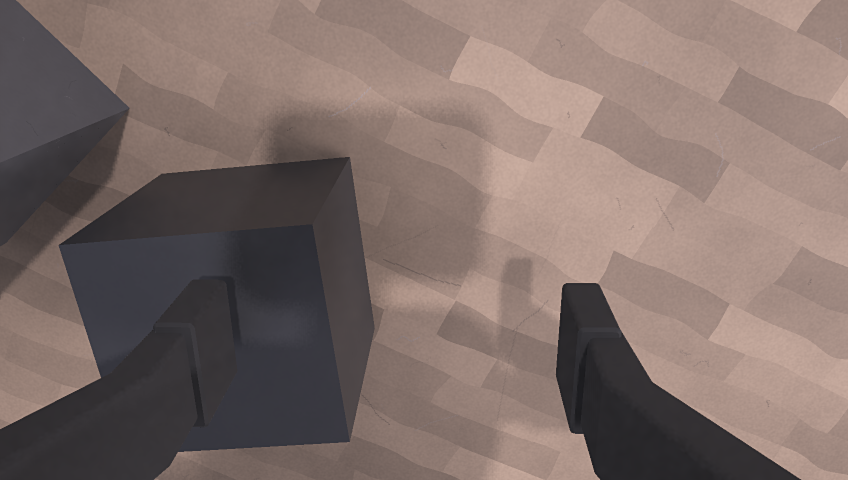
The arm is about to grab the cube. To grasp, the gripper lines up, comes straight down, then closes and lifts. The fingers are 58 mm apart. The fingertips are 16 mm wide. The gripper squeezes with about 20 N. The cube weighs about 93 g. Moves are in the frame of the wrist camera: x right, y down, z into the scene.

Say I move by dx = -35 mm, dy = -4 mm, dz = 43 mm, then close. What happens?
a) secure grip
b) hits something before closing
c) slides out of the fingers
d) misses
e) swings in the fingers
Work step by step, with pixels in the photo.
Open fingertips: (138, 287) and (375, 289)
Their height above the table: 12 mm
Way in: clear.
The fingers overlap it by 35 mm from their tips.
Width at the pads: 48 mm
Once gripped, the pads press on it about 5° from head-on.
Weight: about 93 g
Center of mass: (246, 294), 4 mm horizontally from the middle of where it's gripped
The pads can hold that.
Answer: a

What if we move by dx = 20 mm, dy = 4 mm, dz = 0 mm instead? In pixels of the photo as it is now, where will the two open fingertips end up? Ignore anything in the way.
(342, 350) and (669, 354)

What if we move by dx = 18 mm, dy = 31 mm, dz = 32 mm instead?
(350, 446) and (609, 451)

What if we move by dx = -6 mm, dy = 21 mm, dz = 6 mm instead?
(210, 434) and (520, 440)

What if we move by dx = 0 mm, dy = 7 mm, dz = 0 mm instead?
(230, 363) and (556, 368)

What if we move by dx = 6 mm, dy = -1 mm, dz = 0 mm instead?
(265, 320) and (591, 324)

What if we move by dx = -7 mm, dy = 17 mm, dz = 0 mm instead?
(193, 423) and (517, 429)

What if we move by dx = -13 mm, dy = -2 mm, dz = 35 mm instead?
(217, 299) and (469, 301)
